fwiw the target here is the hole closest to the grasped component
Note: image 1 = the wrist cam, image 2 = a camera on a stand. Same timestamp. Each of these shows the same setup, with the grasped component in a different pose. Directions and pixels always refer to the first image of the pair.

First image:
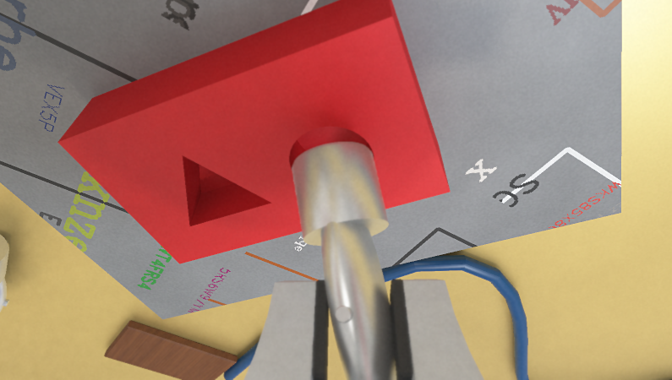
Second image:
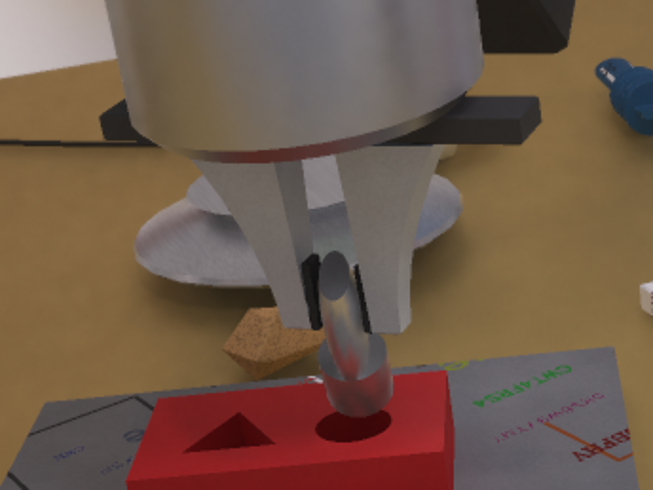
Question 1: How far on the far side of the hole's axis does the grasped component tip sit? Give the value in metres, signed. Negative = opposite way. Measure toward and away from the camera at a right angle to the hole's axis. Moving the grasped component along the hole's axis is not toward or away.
-0.0052

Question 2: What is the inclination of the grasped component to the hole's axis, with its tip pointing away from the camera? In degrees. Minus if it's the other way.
-27

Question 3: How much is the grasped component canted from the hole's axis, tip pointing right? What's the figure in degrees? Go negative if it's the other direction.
-12
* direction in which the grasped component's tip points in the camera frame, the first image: [-0.18, -0.91, 0.36]
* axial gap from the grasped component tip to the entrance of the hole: 0.0059 m

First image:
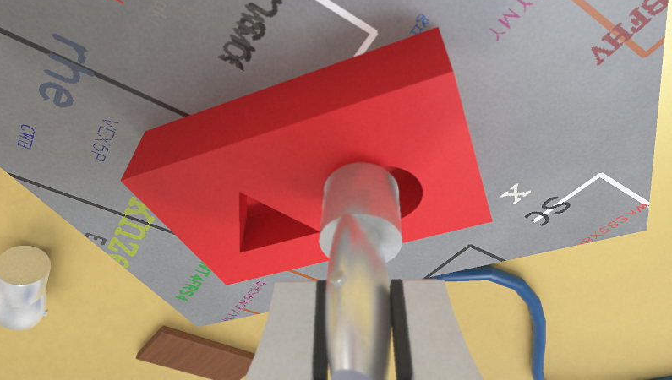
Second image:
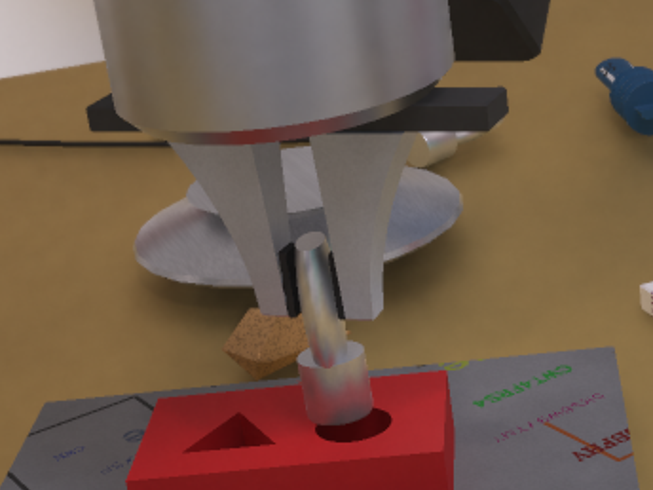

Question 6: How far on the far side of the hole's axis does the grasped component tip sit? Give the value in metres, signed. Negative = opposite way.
-0.0036

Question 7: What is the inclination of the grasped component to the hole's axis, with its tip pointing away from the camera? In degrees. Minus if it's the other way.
2

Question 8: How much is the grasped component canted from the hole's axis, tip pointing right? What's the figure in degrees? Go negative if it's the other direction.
2
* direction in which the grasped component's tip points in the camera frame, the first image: [0.04, -0.67, 0.74]
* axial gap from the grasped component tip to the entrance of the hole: 0.0011 m

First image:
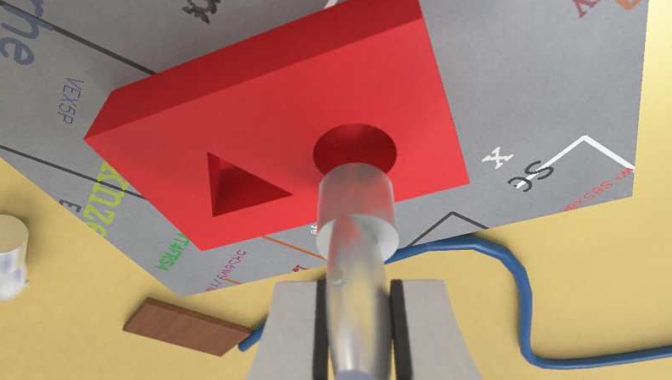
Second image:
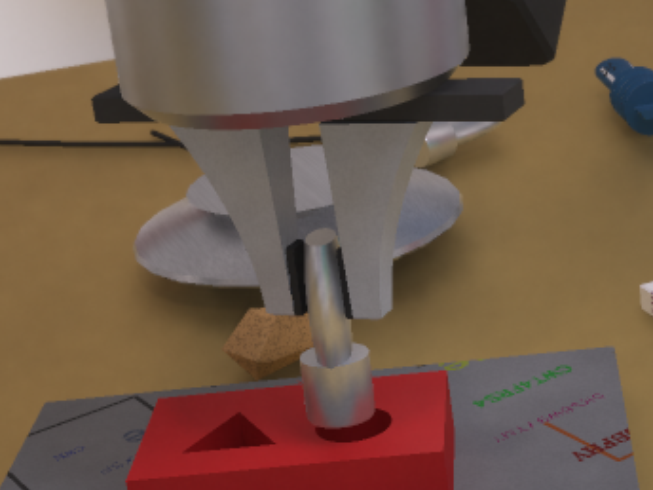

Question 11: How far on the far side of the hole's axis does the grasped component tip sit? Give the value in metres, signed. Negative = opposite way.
0.0050

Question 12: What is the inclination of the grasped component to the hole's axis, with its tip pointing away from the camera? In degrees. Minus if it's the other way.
4

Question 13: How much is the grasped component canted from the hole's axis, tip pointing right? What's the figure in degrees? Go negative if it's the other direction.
0
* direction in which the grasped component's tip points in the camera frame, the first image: [0.00, -0.67, 0.74]
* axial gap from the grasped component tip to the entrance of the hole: 0.0048 m

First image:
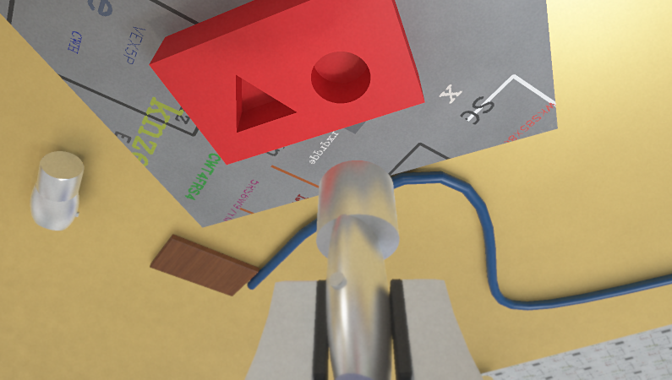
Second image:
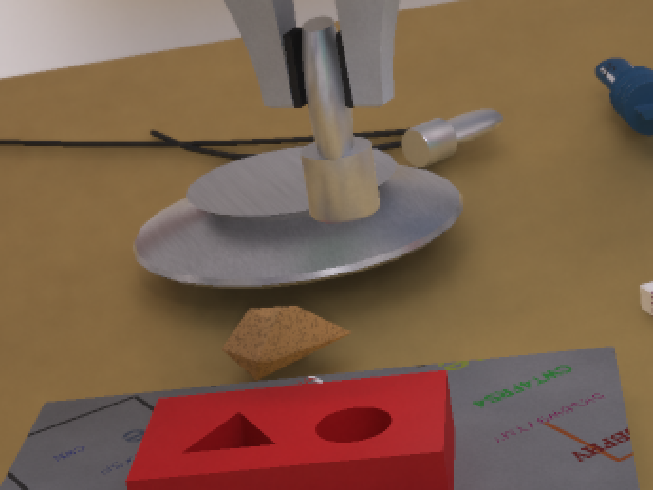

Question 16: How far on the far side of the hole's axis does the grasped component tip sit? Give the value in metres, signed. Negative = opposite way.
-0.0049

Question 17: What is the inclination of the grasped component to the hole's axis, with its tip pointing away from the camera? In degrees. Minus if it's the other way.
0

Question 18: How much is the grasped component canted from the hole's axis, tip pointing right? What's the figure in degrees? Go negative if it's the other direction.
0
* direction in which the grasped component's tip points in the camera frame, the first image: [0.00, -0.69, 0.72]
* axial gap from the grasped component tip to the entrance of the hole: 0.0493 m
